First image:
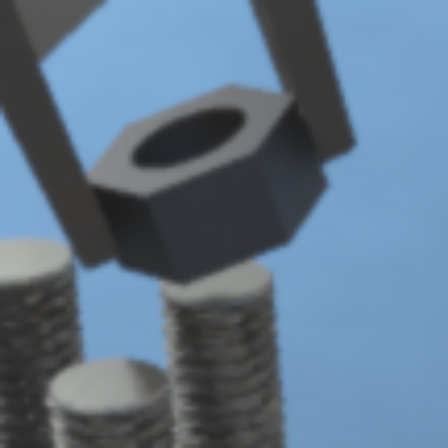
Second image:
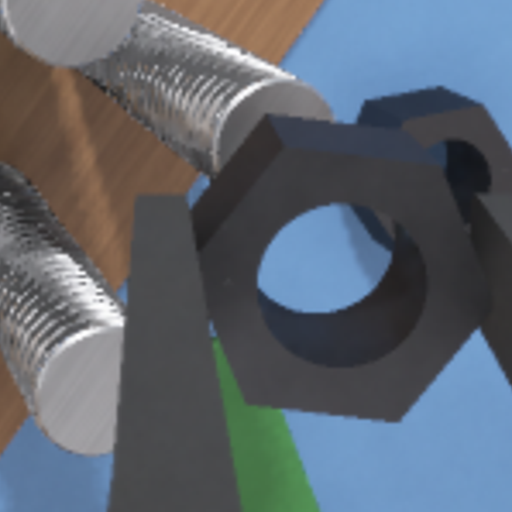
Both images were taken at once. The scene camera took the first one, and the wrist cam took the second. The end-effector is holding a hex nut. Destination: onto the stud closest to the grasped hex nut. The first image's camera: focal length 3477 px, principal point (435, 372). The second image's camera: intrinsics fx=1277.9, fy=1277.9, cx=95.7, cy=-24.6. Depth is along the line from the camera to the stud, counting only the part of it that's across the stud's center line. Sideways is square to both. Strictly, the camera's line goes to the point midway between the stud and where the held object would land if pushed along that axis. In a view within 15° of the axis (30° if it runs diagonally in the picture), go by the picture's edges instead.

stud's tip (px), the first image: (215, 278)
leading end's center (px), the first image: (225, 228)
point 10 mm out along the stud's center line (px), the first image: (211, 222)
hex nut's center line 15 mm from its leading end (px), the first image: (192, 148)
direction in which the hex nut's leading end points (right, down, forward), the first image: [0.33, 0.84, 0.44]
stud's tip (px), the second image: (277, 145)
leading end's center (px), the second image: (317, 239)
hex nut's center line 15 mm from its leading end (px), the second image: (339, 280)
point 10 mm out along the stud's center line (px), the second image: (309, 166)
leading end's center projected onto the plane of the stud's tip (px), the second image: (278, 209)
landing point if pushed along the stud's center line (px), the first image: (231, 298)
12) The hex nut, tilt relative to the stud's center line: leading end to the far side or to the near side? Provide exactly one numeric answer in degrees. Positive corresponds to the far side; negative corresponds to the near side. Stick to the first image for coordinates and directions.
2
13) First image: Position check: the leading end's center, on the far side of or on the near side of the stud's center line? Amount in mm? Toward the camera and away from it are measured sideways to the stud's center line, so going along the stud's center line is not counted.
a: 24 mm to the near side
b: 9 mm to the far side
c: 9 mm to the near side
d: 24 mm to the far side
c
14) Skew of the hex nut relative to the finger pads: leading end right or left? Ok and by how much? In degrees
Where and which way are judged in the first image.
0°
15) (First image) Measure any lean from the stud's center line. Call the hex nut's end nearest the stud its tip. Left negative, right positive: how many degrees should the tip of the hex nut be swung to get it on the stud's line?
-16°
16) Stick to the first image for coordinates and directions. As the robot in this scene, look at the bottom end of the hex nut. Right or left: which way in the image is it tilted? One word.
right
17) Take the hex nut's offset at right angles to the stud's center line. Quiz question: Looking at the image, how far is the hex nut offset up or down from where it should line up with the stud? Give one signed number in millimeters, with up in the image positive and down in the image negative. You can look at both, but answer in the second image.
-7 mm
